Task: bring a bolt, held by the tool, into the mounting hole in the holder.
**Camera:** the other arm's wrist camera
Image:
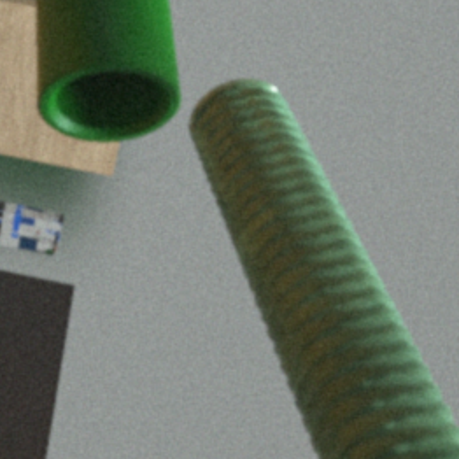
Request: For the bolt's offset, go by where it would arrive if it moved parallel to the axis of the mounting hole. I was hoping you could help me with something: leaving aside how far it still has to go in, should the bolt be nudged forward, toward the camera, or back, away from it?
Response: back
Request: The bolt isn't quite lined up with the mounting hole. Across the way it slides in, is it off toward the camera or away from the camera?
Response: toward
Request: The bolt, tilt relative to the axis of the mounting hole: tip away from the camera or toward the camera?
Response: Away
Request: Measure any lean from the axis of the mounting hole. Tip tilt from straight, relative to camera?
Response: 16° away from the camera.
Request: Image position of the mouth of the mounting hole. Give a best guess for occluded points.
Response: (109, 106)
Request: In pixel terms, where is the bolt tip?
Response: (236, 115)
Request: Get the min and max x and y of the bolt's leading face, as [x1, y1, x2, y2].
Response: [189, 77, 283, 151]
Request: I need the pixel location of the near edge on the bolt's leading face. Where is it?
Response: (231, 78)
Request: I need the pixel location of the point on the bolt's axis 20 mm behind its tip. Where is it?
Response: (294, 241)
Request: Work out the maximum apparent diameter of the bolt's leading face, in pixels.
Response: 97
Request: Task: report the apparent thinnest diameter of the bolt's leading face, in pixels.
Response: 70
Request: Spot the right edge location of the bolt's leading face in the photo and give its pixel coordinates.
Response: (283, 105)
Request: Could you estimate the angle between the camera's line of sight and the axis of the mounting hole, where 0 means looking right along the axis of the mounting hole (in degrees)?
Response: 57
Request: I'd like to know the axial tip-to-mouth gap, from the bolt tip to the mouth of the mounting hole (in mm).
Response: 4.2
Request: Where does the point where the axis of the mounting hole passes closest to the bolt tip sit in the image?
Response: (111, 135)
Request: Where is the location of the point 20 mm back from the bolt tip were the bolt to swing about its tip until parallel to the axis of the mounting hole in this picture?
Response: (262, 275)
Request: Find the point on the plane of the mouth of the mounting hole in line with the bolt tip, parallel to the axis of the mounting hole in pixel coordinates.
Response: (231, 86)
